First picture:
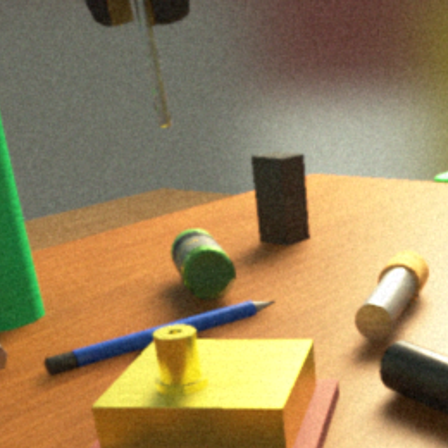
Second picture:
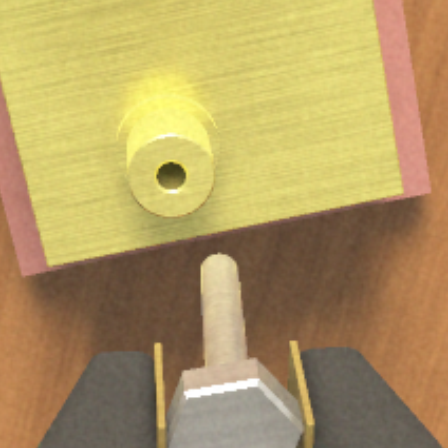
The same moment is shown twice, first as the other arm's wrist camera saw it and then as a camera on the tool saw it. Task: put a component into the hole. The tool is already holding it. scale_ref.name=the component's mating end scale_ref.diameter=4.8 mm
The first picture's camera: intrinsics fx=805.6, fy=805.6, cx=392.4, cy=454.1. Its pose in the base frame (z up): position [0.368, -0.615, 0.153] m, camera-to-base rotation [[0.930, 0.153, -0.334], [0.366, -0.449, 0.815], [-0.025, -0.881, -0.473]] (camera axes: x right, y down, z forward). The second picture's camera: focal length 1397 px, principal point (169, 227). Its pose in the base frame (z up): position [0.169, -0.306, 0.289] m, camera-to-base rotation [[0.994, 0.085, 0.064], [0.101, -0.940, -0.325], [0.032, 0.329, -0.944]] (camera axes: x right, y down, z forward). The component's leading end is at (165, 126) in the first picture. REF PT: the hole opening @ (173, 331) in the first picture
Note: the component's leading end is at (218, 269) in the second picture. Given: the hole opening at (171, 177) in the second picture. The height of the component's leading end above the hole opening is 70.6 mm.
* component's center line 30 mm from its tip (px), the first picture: (146, 27)
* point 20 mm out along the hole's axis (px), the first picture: (165, 279)
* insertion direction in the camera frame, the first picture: [0.02, 0.88, 0.47]
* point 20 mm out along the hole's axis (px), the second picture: (175, 212)
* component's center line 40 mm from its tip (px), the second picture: (231, 420)
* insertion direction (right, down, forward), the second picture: [-0.03, -0.33, 0.94]
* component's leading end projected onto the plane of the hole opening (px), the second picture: (192, 125)
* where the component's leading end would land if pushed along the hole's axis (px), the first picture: (194, 324)

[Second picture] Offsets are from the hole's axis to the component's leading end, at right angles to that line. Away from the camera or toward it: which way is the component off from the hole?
toward

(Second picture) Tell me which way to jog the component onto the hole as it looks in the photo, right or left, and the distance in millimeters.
Left, 4.9 millimeters

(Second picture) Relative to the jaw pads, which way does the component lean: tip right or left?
right

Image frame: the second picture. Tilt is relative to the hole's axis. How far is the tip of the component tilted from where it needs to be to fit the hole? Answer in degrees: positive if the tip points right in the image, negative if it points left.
+2.2°

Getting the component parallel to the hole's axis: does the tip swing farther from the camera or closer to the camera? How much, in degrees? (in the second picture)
farther, 1.2°
